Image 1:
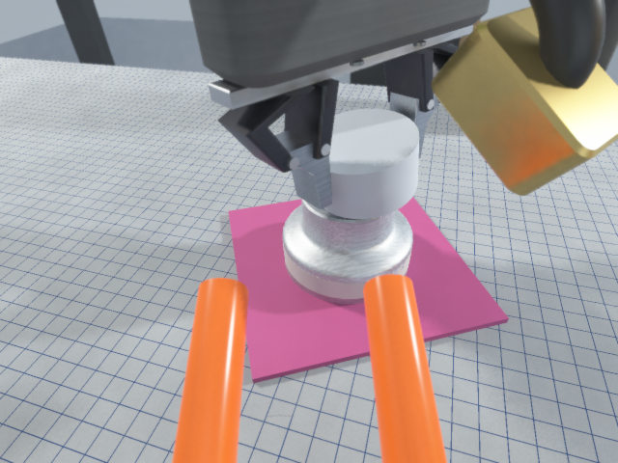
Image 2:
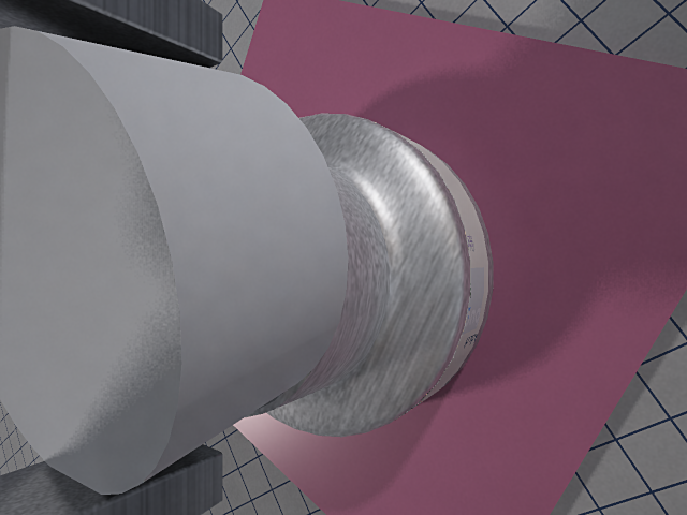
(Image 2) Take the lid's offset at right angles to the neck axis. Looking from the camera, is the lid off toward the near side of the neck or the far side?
Near side
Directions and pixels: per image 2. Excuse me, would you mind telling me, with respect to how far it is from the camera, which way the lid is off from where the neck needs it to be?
Too near the camera
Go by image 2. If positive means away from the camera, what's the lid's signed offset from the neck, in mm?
-4.4 mm
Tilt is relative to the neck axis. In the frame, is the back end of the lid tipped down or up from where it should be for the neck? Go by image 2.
down
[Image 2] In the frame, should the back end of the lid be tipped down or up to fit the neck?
up
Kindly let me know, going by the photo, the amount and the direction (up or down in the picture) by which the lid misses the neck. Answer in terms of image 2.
Up, 6.0 mm
